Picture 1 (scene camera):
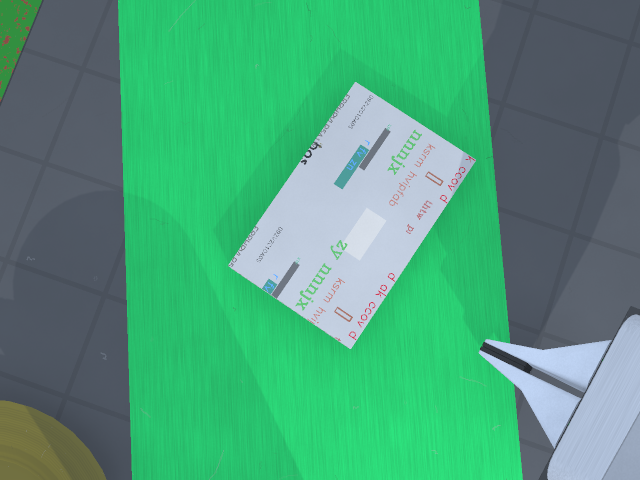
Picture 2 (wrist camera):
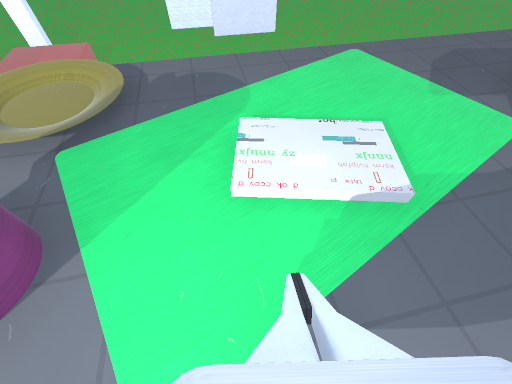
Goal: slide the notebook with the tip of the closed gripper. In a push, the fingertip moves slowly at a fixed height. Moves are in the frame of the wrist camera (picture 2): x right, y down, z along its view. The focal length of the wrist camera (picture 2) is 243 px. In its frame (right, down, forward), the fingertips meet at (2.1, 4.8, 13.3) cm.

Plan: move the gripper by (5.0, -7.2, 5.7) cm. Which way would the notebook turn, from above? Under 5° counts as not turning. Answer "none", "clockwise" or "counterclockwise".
counterclockwise
